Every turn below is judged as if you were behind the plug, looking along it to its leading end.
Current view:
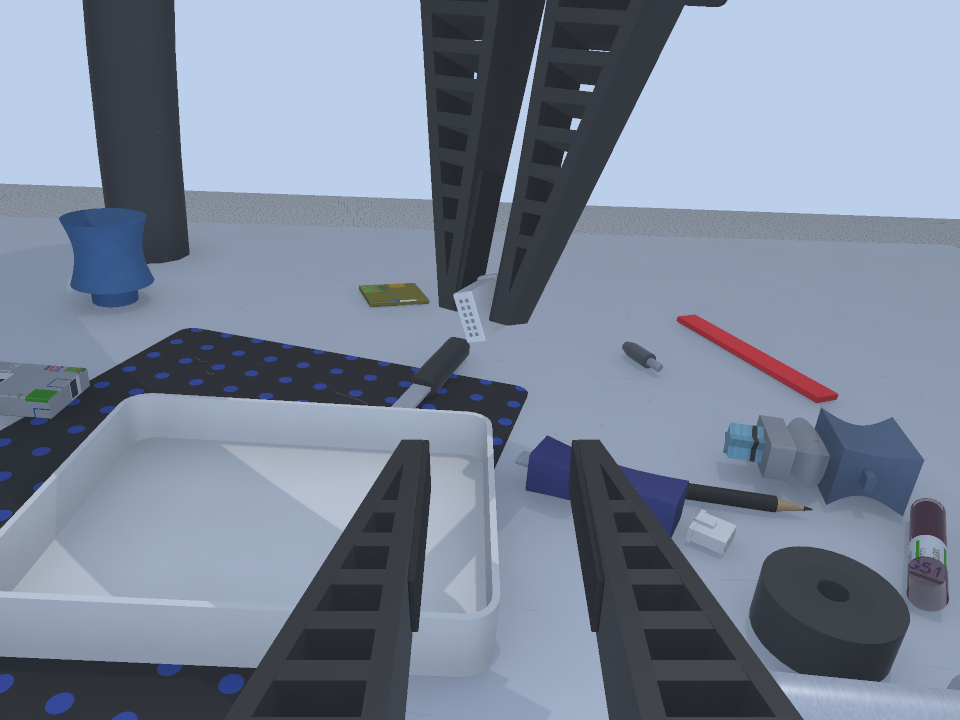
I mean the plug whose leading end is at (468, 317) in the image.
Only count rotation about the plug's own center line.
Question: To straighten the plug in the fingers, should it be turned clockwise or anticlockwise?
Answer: anticlockwise
